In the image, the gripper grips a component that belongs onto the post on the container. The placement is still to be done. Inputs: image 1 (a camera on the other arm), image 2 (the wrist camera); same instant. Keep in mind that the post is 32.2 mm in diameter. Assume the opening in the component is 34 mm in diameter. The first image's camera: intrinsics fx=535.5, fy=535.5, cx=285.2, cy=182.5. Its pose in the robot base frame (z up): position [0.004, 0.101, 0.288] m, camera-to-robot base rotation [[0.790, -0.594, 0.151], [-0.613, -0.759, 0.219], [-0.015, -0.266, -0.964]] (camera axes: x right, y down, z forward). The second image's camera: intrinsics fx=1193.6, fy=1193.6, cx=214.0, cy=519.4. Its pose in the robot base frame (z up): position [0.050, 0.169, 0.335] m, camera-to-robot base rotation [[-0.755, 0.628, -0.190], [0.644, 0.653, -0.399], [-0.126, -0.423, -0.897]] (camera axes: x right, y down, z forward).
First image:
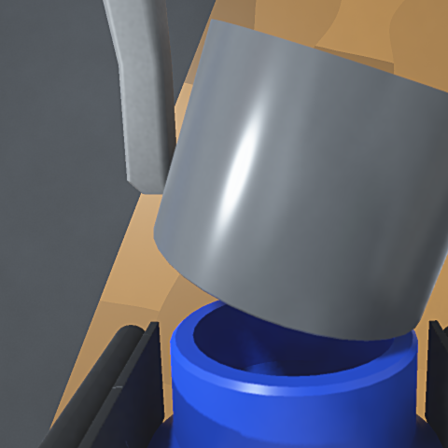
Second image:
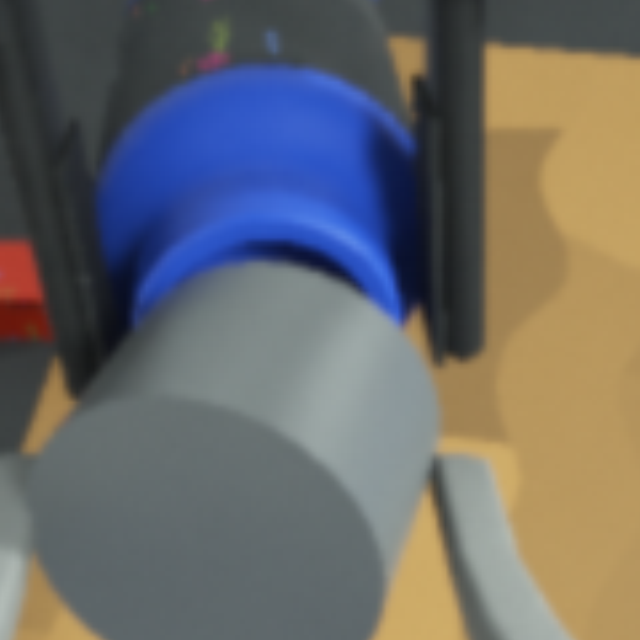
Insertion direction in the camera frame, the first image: [0.01, 0.99, 0.14]
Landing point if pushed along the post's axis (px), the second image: (276, 376)
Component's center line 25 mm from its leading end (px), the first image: (346, 92)
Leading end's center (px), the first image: (288, 263)

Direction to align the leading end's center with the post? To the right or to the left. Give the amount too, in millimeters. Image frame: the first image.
Right, 1 mm

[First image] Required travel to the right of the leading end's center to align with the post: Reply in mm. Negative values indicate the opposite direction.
1
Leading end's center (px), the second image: (278, 411)

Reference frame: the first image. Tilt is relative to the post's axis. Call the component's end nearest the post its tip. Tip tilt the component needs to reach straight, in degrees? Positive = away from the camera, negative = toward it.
-5°
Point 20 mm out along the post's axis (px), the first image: (292, 177)
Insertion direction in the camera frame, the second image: [0.00, -0.66, 0.75]
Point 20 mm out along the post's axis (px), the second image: (271, 440)

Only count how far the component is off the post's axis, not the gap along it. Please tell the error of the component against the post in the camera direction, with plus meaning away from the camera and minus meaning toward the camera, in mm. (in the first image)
+6 mm
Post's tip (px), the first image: (293, 327)
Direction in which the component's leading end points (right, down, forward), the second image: [0.32, -0.60, 0.73]
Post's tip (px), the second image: (266, 338)
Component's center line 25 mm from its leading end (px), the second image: (209, 539)
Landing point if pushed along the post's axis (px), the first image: (289, 311)
